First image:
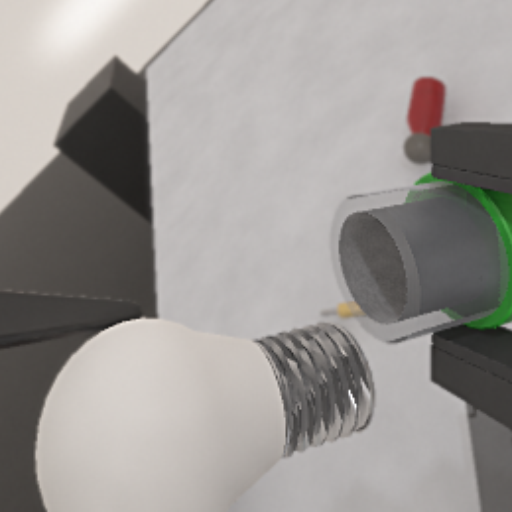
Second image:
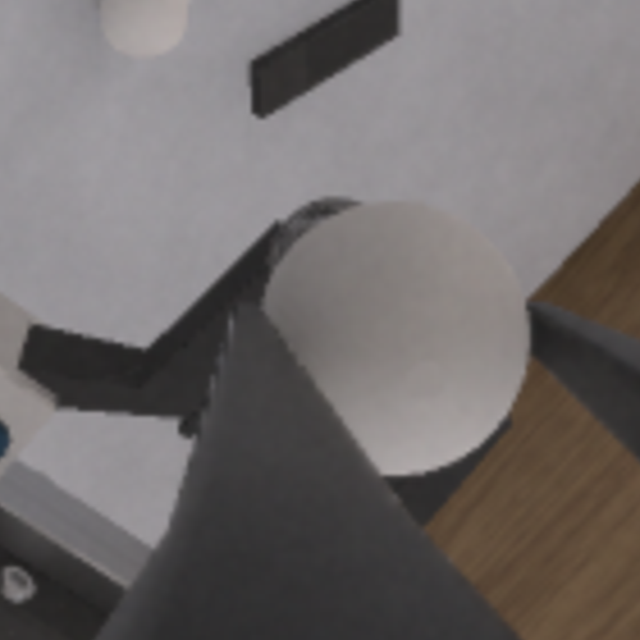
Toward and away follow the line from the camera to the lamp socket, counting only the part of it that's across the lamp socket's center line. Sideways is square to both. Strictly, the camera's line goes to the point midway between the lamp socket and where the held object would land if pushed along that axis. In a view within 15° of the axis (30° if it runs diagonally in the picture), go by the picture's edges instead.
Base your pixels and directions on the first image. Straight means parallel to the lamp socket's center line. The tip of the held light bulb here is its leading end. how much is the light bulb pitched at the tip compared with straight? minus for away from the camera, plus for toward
-3°

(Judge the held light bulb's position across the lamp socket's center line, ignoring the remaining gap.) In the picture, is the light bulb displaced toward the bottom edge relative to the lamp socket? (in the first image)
Yes

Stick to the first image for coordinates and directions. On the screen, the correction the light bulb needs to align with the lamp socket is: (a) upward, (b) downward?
(a) upward

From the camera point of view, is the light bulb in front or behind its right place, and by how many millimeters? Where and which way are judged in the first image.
Behind, 10.7 mm

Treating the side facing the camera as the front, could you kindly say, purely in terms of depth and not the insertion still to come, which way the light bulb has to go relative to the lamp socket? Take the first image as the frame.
Toward the front
